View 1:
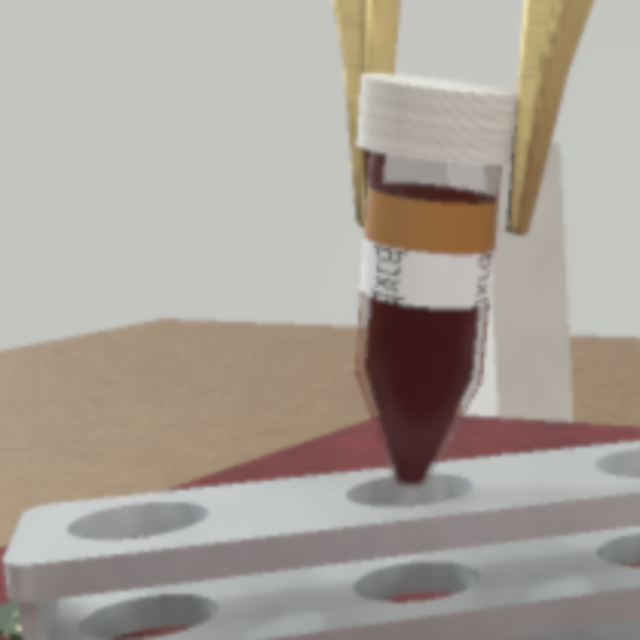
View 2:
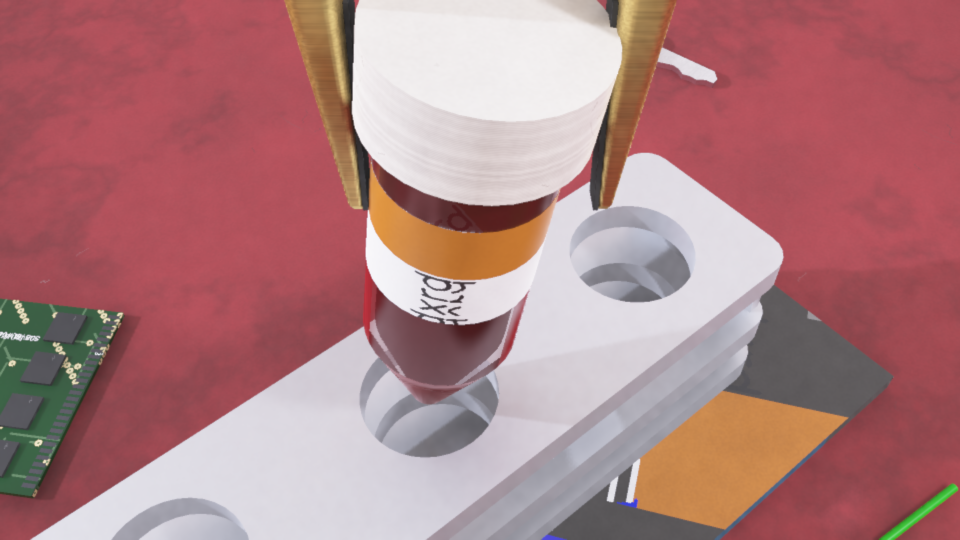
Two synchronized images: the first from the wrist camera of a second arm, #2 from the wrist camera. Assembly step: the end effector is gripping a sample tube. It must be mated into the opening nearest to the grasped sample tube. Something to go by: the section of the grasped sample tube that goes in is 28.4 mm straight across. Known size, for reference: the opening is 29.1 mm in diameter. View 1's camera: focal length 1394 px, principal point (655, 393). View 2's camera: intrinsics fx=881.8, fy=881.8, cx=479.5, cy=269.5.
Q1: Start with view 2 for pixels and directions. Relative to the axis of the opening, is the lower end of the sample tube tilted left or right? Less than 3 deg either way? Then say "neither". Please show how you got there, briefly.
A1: Lower end at (428, 389)
50 mm back along its center line: (455, 232)
If it were straight, that would be at (403, 230)
The difference has a component of 50.8 px right
At about 6.17 px/mm, that's 50.8 / 6.17 = 8.2 mm
Its tail end leans asin(8.2 / 50) = 9° that way, so its lower end points left
Answer: Left

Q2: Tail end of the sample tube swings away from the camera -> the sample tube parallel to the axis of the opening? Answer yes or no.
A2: Yes

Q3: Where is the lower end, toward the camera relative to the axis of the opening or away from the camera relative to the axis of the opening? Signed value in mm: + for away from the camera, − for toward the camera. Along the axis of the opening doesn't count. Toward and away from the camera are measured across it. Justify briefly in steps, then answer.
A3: View 2: lower end at (428, 389), opening at (429, 393)
View 1: lower end at (410, 482), opening at (410, 489)
Let g be the gap along the axis, d the offset away from view 2's camera, and s the offset to the right in view 2
s ≈ 0.0 mm
In view 2 it looks 0.9 mm out along the axis: 0.51 g + 0.86 d = 0.9
In view 1 it looks 1.6 mm out along the axis: 0.97 g + 0.24 d - 0.09 s = 1.6
Solving: g = 1.6 mm, d = 0.1 mm
Answer: 0.1
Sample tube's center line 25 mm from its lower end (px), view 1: (418, 377)
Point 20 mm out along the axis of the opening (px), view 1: (404, 404)
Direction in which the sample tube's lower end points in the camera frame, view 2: [-0.13, 0.61, 0.78]
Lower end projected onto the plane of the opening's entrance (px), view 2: (429, 393)
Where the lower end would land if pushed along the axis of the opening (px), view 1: (410, 489)

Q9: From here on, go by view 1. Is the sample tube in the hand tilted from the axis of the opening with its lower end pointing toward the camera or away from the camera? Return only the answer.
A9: Away

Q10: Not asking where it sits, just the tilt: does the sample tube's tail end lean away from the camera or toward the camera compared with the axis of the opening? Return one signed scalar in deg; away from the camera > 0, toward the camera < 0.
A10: -5

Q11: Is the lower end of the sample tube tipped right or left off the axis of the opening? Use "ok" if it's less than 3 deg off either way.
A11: Left
